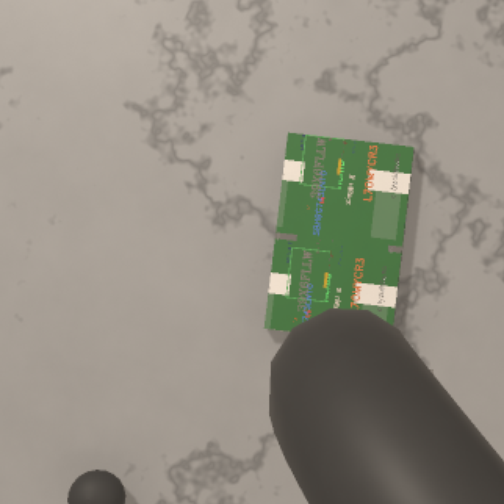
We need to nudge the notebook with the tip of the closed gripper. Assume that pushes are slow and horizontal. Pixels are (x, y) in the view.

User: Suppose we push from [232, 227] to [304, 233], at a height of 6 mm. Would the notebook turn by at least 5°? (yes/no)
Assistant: no
